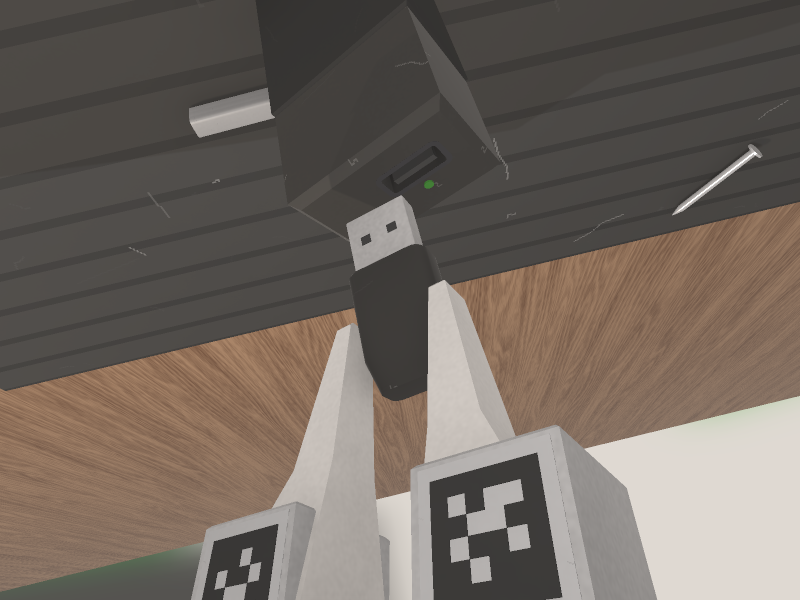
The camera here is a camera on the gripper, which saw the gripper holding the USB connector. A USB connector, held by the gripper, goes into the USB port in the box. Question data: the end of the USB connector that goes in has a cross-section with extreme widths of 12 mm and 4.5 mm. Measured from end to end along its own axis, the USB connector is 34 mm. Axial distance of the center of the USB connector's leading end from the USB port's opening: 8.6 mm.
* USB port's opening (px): (413, 170)
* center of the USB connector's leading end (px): (378, 215)
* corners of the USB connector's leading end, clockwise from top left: (345, 223), (401, 193), (412, 206), (357, 234)
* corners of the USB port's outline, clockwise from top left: (380, 181), (433, 144), (448, 158), (395, 194)
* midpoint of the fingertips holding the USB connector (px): (398, 312)
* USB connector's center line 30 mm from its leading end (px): (414, 359)
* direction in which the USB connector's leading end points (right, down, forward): [-0.21, -0.85, 0.49]
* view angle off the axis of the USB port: 47 deg
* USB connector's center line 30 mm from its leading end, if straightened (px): (415, 359)
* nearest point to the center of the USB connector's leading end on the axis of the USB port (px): (424, 203)
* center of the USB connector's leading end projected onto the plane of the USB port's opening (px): (370, 181)

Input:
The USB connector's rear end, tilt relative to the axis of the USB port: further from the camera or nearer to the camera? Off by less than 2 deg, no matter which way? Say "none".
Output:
none

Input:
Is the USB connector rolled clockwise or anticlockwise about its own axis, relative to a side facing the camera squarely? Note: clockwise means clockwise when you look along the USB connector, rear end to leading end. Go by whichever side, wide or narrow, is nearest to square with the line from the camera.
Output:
anticlockwise

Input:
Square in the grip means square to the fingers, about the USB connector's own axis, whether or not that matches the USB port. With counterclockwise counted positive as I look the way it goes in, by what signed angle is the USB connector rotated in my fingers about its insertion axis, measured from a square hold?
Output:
-8°

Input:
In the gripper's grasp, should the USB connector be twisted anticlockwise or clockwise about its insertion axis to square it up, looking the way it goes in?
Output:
Anticlockwise

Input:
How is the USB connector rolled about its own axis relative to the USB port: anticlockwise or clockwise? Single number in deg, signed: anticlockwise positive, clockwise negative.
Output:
-8

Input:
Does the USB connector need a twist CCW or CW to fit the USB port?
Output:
It needs an 8° twist CCW.
